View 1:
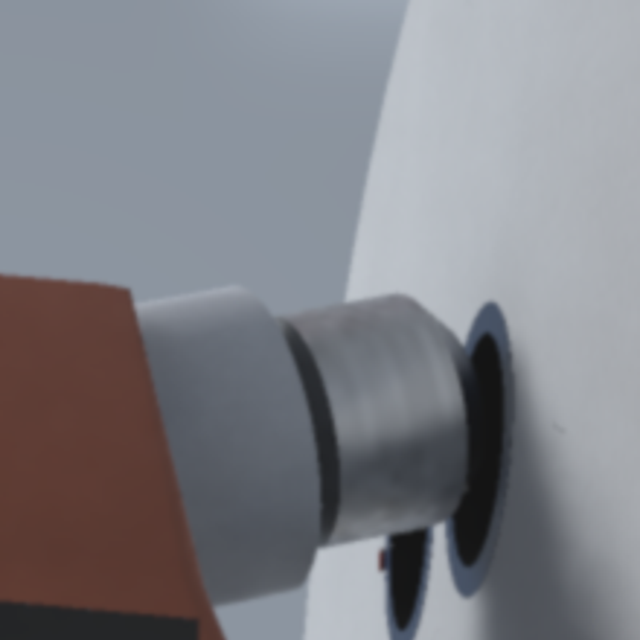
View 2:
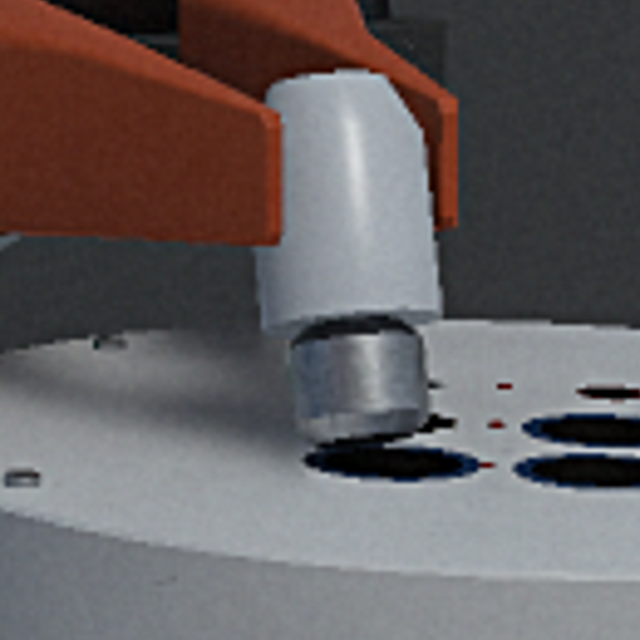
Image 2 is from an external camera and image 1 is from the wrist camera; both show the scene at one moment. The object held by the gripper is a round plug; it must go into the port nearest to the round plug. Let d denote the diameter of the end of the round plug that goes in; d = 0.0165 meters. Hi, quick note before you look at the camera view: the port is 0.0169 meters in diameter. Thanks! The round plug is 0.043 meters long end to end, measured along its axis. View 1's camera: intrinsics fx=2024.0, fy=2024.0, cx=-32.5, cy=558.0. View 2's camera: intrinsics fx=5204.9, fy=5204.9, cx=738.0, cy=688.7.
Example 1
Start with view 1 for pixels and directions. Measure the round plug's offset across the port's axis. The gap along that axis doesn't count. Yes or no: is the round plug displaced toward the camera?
Yes
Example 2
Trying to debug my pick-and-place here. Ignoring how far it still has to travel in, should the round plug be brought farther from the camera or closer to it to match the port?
Farther
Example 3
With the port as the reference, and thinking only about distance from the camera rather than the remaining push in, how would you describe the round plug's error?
Closer to the camera than the target
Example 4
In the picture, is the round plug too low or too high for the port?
It's too high in the picture.
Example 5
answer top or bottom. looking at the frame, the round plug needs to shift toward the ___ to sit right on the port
bottom
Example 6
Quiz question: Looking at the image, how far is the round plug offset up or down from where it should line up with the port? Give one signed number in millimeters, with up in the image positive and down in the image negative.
+3.2 mm
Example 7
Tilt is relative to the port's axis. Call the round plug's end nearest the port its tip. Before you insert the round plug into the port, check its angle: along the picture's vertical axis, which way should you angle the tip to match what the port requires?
Down
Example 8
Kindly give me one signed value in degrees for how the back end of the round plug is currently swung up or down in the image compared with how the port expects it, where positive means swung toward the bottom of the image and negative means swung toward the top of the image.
+14°
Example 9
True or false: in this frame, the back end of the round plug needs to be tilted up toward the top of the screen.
True
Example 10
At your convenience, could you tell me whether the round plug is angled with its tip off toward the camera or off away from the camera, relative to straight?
Away
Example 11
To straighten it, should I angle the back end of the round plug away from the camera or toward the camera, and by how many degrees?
Away from the camera, 14 degrees
